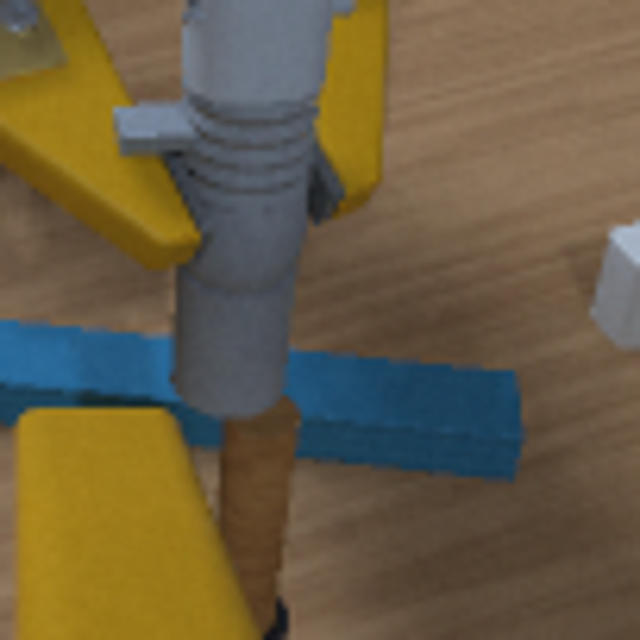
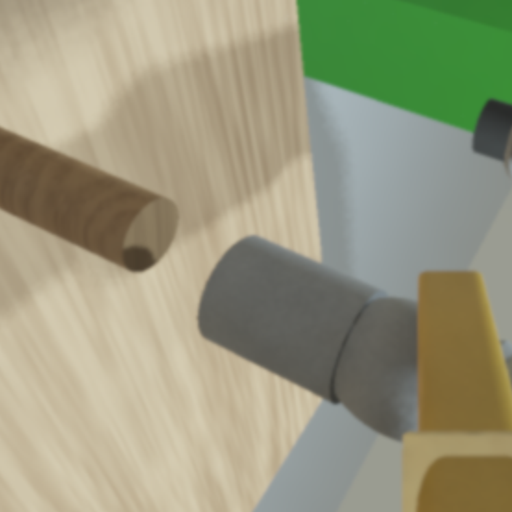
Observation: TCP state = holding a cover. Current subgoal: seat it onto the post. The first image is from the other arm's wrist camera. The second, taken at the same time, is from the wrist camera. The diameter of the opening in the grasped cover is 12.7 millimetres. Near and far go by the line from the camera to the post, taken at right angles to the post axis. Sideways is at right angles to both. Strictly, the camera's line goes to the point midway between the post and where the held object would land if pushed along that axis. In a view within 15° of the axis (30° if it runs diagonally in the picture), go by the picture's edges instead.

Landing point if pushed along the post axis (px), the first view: (222, 437)
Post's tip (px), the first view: (262, 412)
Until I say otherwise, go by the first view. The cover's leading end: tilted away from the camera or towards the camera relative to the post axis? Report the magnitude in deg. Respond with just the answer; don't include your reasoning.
Towards, 0.4 degrees
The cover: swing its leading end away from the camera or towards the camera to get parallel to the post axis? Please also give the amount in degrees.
Away, 0.4 degrees
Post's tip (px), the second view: (151, 235)
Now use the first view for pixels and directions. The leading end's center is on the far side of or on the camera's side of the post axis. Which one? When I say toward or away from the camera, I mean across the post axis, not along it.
Camera's side
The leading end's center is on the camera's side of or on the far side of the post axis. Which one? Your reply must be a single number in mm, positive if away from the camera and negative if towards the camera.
-7
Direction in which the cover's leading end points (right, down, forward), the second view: [-0.89, -0.31, 0.33]
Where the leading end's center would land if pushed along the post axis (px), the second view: (173, 259)
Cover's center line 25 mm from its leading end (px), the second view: (376, 354)
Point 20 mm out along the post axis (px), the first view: (273, 314)
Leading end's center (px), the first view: (227, 381)
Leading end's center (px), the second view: (232, 286)
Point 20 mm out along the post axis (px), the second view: (264, 286)
